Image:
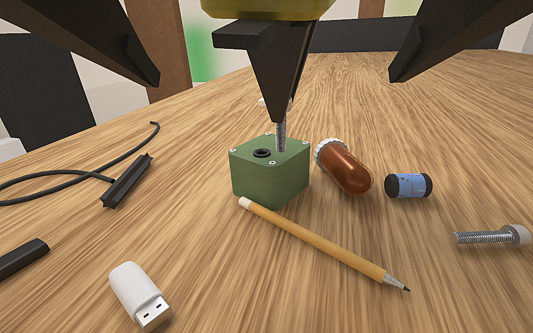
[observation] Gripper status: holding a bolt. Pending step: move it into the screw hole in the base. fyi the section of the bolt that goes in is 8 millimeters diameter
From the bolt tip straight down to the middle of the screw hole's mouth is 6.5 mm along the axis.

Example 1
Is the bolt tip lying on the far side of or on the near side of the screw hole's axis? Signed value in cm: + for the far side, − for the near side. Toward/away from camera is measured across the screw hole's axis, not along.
-1.27

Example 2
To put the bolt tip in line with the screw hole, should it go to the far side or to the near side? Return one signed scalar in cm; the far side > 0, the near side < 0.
1.27

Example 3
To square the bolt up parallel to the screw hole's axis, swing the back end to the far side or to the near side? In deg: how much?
far side, 11°

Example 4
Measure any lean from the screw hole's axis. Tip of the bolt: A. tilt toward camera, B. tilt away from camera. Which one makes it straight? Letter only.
A

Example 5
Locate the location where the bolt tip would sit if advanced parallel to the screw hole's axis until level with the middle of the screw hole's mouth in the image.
(281, 157)

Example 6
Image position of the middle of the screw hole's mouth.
(261, 151)

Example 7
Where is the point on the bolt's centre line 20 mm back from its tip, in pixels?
(280, 128)

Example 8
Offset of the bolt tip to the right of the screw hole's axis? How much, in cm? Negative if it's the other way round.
1.57

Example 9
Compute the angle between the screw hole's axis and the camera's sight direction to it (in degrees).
66°

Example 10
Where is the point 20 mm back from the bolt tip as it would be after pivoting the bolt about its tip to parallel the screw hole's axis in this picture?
(280, 126)

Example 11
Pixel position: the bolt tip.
(280, 150)

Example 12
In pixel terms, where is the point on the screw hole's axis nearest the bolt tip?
(261, 144)

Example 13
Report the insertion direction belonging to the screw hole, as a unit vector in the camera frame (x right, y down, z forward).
[0.04, 0.89, 0.46]
